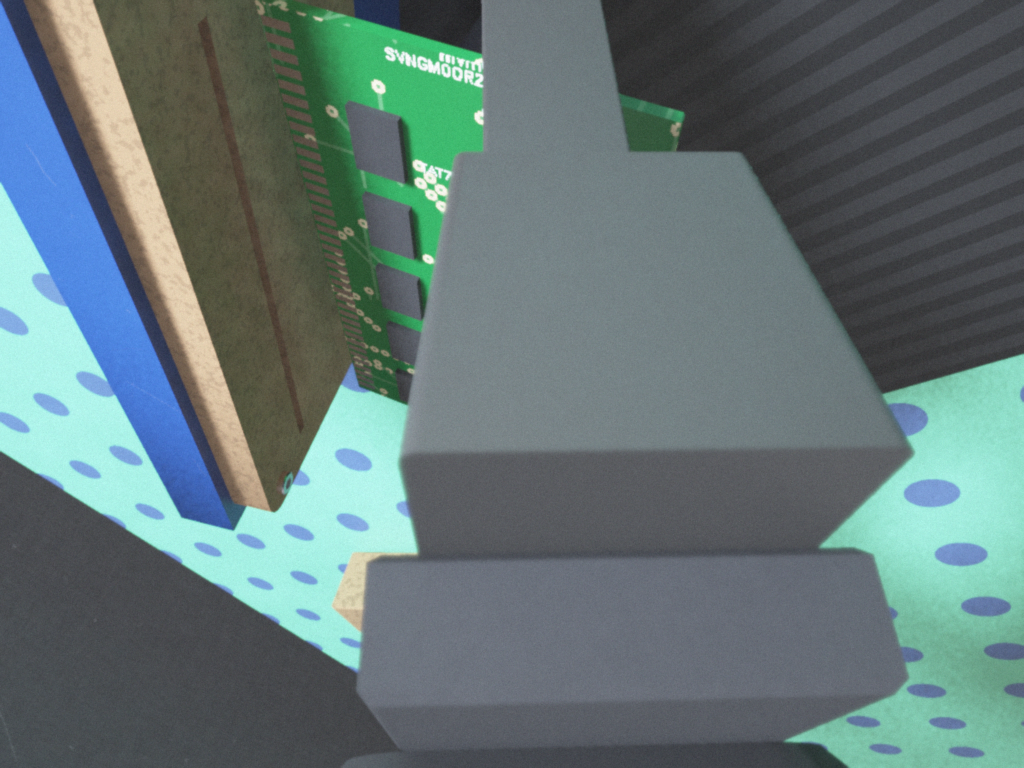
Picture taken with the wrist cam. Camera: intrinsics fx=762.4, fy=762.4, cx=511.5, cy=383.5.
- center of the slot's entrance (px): (265, 279)
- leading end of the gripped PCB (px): (323, 244)
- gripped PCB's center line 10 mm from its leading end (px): (382, 265)
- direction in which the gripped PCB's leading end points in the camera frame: [-0.92, -0.34, 0.19]
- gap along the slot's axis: 8 mm
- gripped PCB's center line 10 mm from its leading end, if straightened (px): (386, 258)
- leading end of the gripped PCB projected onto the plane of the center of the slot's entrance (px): (276, 234)
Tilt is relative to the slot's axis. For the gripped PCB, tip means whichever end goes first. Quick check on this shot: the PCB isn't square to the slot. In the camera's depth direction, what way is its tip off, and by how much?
Away from the camera, 6.6°
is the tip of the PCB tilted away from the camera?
yes
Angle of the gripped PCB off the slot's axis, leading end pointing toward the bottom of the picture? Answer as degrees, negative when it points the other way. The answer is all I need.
-7.0
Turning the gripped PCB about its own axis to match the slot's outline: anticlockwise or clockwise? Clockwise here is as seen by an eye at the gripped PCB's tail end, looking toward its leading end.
clockwise
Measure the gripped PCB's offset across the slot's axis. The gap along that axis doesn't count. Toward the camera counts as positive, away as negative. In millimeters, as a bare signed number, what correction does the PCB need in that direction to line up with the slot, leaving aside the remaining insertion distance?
1
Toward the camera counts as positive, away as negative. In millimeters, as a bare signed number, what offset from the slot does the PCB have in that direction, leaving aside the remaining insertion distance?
-1
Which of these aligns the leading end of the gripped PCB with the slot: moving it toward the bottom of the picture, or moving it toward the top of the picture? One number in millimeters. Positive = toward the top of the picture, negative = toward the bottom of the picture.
-7
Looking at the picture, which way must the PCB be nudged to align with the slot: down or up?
Down
